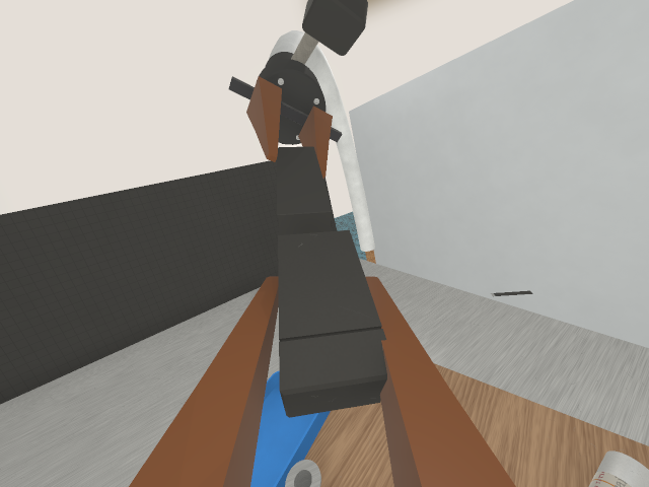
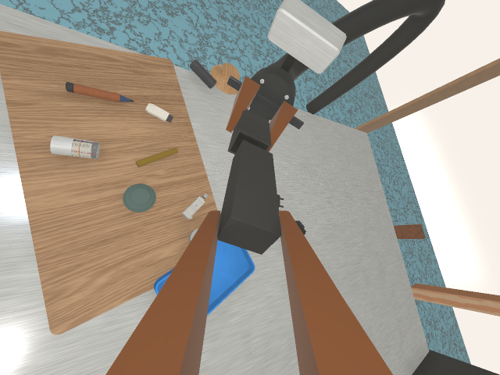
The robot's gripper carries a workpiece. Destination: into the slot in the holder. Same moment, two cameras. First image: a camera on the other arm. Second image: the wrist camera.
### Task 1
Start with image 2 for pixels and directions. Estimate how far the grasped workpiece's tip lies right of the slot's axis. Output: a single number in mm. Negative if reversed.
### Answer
3.2

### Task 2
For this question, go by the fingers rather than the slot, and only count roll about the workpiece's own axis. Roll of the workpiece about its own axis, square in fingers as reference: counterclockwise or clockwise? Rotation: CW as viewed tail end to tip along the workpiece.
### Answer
clockwise

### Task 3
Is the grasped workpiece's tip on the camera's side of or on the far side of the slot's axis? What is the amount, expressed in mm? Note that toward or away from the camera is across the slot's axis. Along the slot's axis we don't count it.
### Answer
0.9 mm to the camera's side

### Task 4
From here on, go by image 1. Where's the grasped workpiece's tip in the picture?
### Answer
(305, 228)

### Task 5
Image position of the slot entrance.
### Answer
(314, 251)

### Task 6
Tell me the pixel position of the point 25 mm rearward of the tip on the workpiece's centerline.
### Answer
(301, 198)

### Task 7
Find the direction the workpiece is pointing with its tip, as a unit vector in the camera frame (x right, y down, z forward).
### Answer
[0.14, 0.65, -0.74]

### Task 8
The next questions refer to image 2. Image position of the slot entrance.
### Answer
(249, 148)

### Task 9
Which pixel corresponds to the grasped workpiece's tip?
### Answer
(252, 156)

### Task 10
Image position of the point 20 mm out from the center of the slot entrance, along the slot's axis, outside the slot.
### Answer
(247, 161)

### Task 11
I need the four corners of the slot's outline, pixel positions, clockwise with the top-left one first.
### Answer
(240, 131), (268, 145), (257, 163), (230, 150)

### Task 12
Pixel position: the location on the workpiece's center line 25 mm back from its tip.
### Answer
(251, 175)

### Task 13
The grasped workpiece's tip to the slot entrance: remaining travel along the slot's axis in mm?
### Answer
13.7 mm

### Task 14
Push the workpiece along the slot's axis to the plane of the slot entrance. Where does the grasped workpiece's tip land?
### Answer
(253, 147)

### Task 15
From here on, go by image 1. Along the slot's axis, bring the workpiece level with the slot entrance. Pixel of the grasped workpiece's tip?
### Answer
(308, 249)
